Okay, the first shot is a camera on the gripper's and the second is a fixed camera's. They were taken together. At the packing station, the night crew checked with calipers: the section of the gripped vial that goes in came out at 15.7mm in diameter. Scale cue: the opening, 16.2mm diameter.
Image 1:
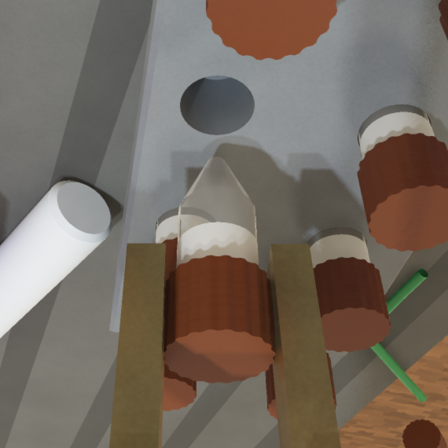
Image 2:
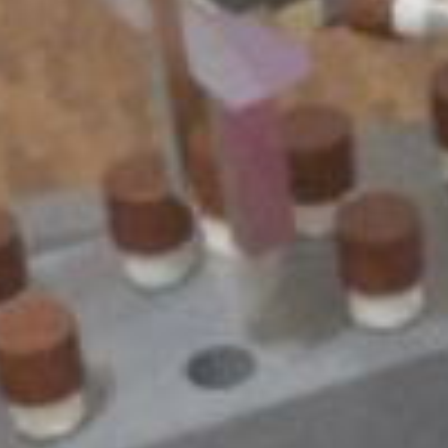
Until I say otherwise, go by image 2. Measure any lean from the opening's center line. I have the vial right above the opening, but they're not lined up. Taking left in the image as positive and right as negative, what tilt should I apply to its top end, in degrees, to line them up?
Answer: 2.5°
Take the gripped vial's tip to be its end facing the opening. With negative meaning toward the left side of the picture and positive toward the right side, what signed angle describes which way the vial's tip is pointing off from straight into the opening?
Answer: -2.5°
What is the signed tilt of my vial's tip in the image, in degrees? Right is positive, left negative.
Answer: -2.5°
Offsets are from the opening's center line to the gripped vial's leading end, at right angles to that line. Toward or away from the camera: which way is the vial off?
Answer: Away from the camera
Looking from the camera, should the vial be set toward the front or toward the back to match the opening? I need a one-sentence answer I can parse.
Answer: It should be set toward the front.
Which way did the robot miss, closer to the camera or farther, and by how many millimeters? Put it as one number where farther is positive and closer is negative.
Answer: +3.7 mm
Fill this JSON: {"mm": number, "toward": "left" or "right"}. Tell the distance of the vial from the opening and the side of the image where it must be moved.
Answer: {"mm": 7.8, "toward": "left"}
